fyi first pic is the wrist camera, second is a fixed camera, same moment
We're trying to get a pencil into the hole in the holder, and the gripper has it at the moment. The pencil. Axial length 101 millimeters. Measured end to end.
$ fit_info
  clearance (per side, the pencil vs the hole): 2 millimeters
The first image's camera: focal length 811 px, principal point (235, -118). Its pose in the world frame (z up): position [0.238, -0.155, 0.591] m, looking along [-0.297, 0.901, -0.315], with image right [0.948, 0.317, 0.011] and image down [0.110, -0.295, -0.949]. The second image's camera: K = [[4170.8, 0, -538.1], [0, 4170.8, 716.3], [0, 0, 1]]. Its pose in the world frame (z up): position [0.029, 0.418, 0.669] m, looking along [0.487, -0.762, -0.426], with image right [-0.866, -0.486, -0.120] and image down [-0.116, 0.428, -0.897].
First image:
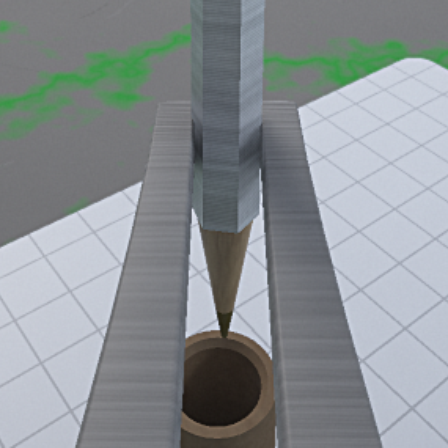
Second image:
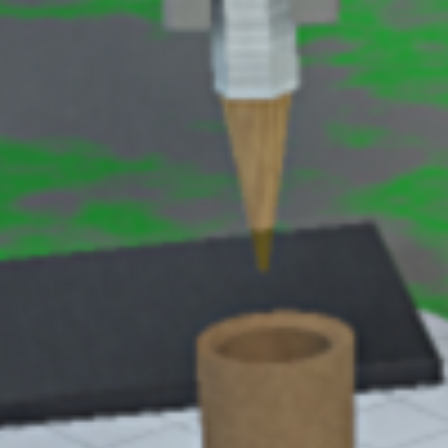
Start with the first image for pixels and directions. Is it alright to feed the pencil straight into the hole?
Yes. It's lined up and straight, so slide it straight in.
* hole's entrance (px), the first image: (217, 380)
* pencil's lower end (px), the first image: (224, 335)
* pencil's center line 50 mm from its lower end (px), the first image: (226, 59)
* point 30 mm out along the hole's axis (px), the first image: (218, 231)
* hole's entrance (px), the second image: (274, 339)
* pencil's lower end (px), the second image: (263, 270)
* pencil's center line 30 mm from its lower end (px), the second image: (254, 43)
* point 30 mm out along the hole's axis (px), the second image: (265, 115)
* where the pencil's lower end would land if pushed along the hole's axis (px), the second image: (266, 340)
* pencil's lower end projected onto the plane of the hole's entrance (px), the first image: (223, 380)
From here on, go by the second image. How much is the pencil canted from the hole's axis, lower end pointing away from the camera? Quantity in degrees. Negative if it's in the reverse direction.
0.4
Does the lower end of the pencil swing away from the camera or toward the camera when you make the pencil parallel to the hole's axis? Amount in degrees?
toward, 0.4°
